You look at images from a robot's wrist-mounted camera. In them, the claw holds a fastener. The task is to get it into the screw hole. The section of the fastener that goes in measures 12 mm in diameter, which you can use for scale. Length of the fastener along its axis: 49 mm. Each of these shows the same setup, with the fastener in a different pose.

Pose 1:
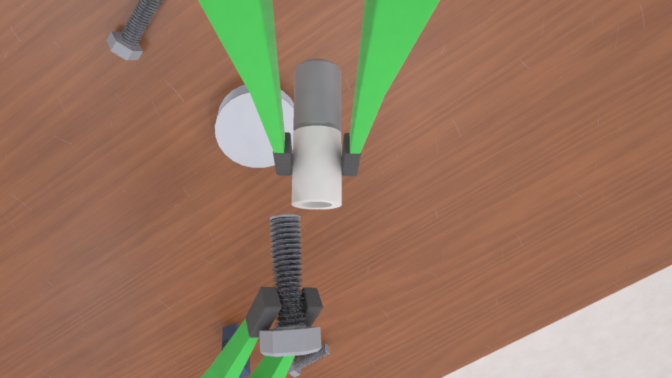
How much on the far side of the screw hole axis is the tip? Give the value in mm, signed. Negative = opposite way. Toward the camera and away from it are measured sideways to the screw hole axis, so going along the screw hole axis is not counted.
-6

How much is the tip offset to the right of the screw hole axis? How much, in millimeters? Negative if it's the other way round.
-12

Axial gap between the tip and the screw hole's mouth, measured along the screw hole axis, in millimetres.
6 mm

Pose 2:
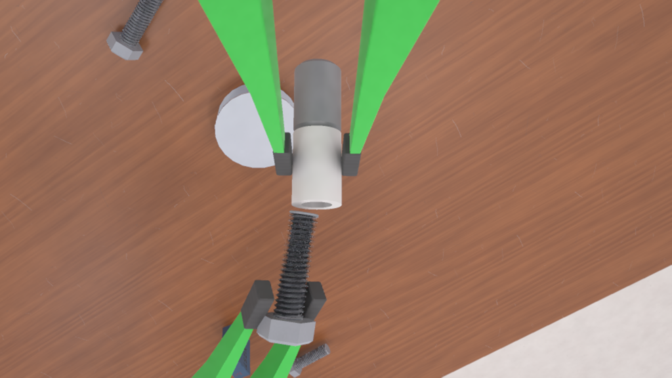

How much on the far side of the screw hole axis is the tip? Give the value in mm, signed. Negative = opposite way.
1

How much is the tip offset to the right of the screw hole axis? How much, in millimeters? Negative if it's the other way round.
-5

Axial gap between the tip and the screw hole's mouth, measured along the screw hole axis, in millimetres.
3 mm

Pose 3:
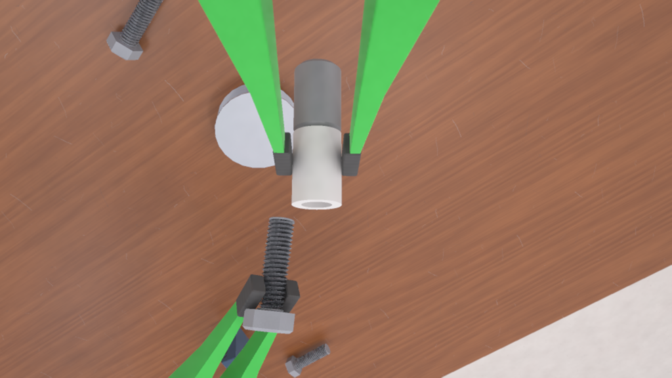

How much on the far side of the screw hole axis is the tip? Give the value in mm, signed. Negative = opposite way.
32

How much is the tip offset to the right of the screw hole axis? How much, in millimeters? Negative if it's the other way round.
-14

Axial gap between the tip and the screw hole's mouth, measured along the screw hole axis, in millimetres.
1 mm

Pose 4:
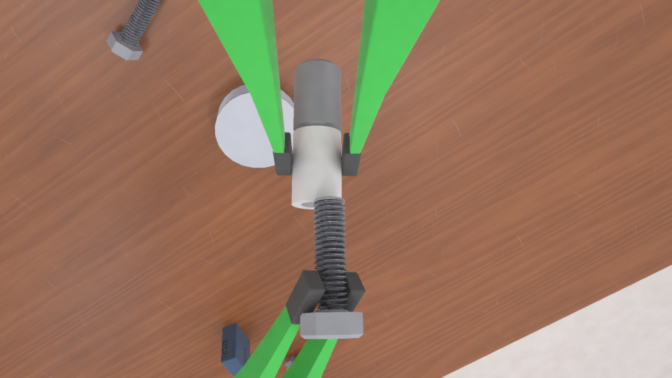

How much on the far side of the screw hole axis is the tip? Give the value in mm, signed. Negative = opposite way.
-11

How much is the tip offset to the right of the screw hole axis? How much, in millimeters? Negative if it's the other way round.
5

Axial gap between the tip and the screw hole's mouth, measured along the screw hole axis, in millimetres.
0 mm

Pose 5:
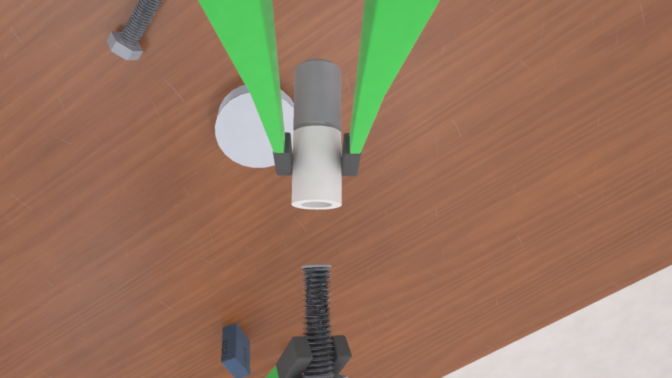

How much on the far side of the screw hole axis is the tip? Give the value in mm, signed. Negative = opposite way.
2

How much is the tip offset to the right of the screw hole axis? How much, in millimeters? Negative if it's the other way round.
0

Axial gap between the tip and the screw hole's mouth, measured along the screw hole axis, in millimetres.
23 mm

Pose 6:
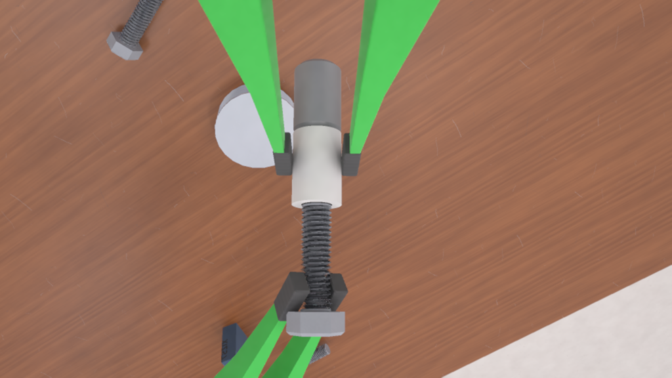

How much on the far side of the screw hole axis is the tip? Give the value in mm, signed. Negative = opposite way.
0

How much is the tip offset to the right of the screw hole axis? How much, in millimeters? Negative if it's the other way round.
0

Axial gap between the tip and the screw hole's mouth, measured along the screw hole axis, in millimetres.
0 mm
